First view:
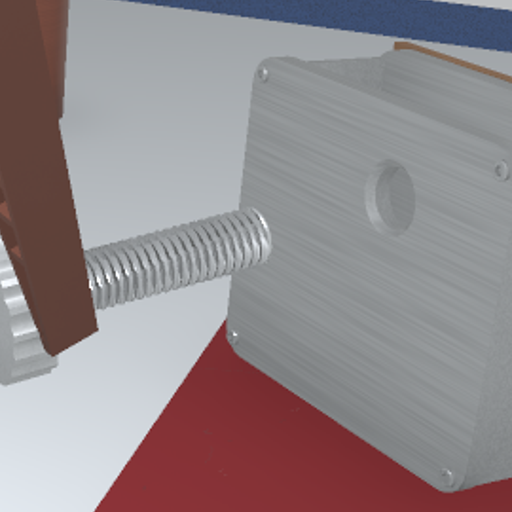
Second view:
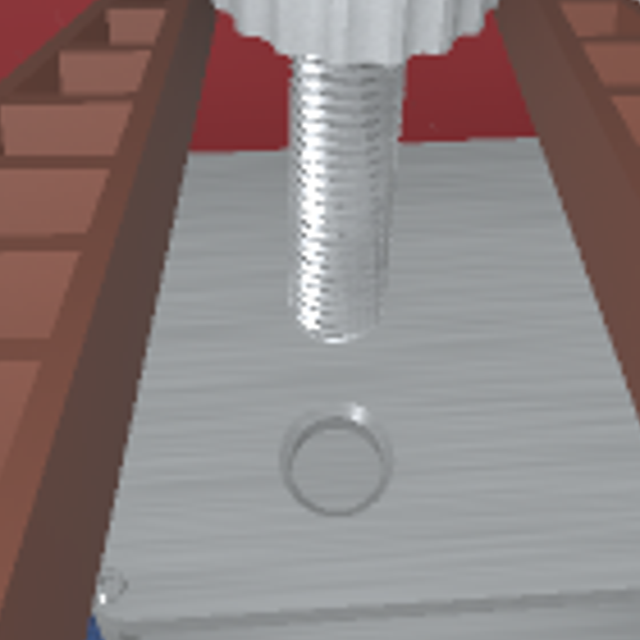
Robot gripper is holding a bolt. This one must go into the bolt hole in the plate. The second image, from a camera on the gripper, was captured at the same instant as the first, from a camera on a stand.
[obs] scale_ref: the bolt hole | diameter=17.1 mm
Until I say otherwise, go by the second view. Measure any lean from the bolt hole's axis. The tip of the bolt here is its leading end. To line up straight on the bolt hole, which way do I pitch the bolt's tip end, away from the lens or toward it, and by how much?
Away from the lens, 9.0°

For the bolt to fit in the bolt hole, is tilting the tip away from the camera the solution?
Yes

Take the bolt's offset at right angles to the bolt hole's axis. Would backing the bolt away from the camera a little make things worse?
Yes

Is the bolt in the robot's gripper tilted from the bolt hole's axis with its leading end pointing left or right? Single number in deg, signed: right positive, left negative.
-2.1

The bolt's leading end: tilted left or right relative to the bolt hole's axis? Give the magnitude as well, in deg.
left, 2.1 deg
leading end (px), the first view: (257, 235)
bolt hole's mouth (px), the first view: (389, 198)
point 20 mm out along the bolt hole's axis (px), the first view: (330, 205)
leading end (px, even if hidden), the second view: (335, 304)
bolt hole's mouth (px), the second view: (336, 457)
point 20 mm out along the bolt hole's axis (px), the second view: (336, 406)
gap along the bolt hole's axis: 42 mm
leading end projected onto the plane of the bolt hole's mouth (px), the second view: (335, 424)
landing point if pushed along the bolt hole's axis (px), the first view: (385, 220)

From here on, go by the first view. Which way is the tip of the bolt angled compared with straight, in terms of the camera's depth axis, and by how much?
Toward the camera, 5.8°
